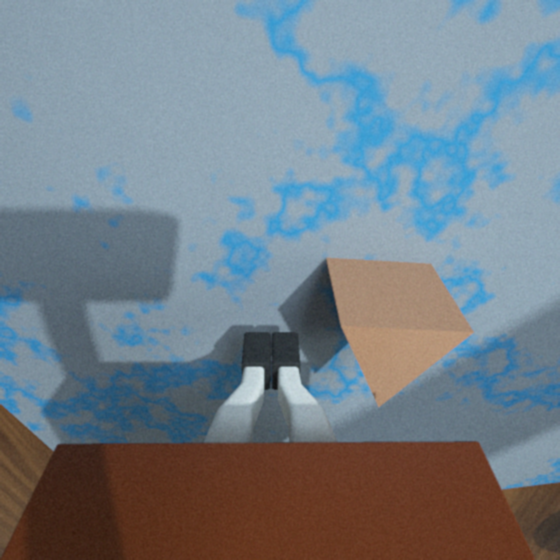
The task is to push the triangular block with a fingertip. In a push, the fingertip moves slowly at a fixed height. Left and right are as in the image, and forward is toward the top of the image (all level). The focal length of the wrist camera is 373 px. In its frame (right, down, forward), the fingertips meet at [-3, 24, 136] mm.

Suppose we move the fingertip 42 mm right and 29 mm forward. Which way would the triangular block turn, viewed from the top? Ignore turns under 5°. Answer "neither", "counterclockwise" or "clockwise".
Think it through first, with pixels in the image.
The push goes from [271, 344] to [401, 278].
In the image, it goes mostly right.
The center of mass is at [383, 318]. Projected to the push's height, it's at [379, 310].
The push's line passes above the center of mass.
Pushing right, above the center of mass, turns it clockwise.
Answer: clockwise

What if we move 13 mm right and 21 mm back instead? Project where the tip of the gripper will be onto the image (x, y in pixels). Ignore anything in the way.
[303, 381]

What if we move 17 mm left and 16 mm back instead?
[228, 374]
